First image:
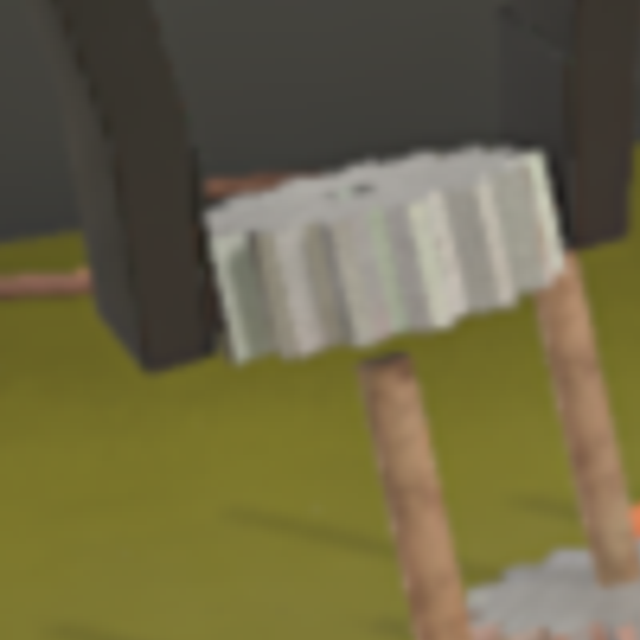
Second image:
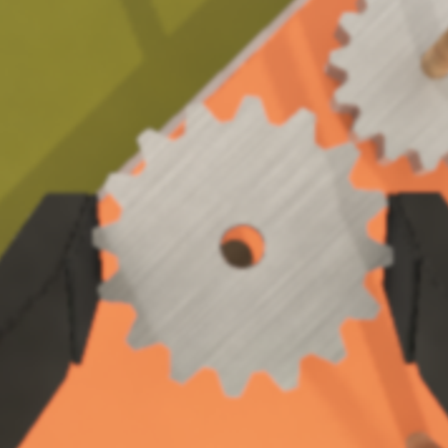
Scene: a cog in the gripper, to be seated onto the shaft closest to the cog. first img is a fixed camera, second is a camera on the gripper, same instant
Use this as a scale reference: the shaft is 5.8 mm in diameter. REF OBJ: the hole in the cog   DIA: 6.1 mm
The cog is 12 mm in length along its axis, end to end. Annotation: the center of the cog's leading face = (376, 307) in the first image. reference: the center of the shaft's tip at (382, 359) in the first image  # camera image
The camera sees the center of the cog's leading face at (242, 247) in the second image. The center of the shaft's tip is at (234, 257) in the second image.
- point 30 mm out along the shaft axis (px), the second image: (232, 258)
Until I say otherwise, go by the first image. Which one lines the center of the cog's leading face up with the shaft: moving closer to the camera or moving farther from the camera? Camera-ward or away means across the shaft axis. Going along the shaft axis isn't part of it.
closer
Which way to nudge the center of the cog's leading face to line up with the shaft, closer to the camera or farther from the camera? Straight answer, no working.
closer
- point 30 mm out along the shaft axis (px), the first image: (321, 79)
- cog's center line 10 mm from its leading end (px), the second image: (242, 246)
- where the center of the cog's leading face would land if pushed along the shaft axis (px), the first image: (387, 355)
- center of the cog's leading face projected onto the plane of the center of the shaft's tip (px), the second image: (242, 247)
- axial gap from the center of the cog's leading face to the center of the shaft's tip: 5.2 mm
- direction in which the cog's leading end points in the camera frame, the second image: [0.02, 0.00, 1.00]
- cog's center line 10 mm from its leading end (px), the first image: (356, 214)
